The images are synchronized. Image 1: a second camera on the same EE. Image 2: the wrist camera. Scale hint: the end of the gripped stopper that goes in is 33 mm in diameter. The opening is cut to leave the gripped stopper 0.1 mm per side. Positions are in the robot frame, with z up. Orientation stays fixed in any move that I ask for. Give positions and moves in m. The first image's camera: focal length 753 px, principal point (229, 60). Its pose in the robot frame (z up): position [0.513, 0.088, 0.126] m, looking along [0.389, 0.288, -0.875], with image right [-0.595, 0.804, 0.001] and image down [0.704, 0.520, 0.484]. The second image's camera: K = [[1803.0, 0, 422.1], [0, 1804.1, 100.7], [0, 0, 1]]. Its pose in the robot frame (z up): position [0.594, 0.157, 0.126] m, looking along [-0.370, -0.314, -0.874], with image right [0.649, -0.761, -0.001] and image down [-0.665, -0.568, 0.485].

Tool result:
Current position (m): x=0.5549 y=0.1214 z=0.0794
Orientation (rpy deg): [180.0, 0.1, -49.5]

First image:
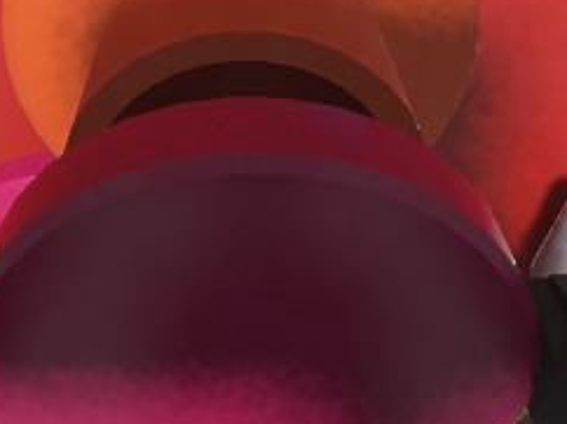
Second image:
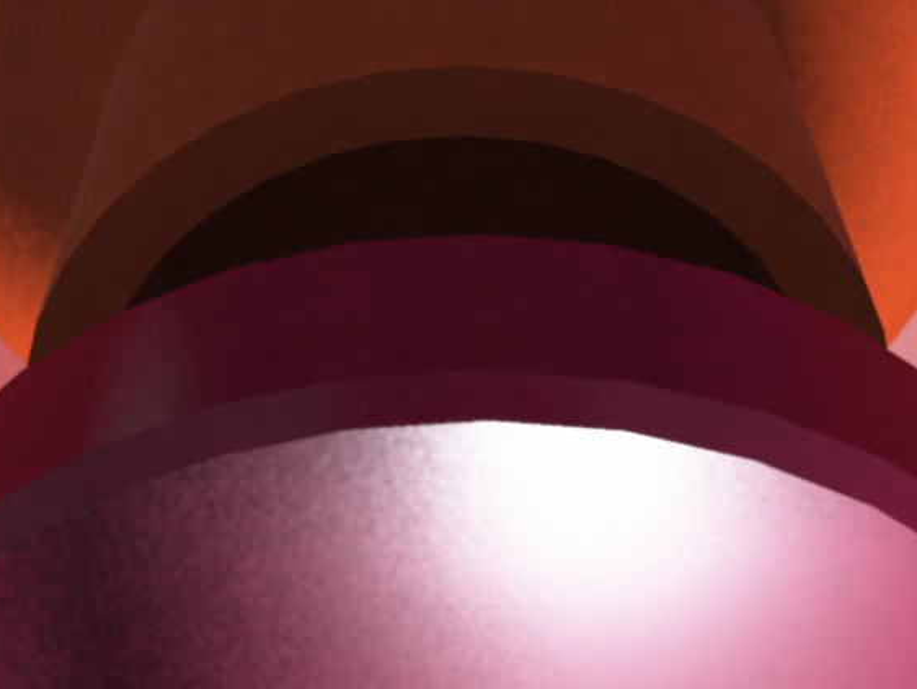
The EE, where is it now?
x=0.5549 y=0.1214 z=0.0794
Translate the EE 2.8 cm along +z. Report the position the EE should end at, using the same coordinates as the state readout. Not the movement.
x=0.5549 y=0.1214 z=0.1074
